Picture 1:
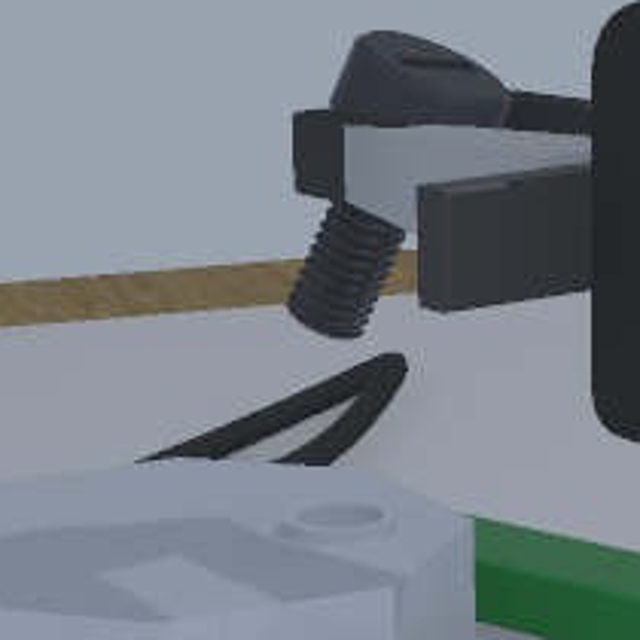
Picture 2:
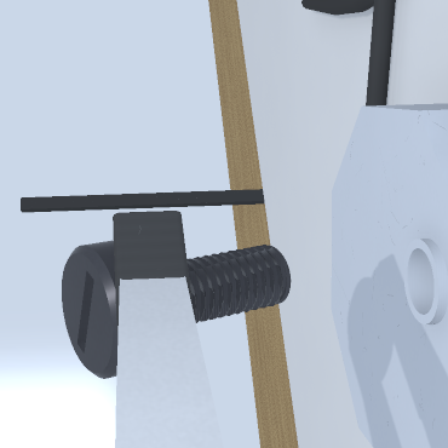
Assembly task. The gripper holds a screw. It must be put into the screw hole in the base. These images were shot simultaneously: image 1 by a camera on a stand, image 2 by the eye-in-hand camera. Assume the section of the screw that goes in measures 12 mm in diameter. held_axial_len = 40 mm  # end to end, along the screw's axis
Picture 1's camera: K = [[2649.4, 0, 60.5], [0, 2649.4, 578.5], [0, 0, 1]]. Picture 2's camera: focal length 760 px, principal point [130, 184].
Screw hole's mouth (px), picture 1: [339, 515]
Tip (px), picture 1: [323, 320]
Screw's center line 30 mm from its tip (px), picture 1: [407, 130]
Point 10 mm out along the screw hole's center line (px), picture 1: [337, 448]
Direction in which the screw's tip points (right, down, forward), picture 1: [-0.33, 0.82, 0.47]
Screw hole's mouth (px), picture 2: [420, 281]
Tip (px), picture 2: [272, 274]
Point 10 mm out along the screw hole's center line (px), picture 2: [368, 283]
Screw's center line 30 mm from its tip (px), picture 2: [136, 302]
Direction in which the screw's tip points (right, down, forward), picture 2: [0.88, -0.11, 0.46]
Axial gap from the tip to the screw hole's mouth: 28 mm
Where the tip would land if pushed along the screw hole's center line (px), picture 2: [415, 268]
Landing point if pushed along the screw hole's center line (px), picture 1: [328, 511]

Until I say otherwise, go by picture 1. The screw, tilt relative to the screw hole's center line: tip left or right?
Left

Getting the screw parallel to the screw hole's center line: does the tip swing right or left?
Right

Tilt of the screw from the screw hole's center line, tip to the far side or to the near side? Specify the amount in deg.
Far side, 12°

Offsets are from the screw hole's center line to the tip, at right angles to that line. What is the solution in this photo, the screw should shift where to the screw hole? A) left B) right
B

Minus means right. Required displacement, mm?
-2 mm

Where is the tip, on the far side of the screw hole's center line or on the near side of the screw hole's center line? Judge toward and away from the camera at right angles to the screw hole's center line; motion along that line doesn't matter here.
Far side

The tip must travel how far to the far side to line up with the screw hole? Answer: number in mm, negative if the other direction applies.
-3

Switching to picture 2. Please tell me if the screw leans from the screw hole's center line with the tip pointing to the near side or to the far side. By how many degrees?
Far side, 25°

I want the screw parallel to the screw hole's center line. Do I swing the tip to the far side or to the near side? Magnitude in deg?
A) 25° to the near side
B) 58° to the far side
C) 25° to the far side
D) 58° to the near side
A

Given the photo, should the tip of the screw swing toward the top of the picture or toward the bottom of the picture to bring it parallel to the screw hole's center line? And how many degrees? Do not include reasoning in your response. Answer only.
Down, 8°
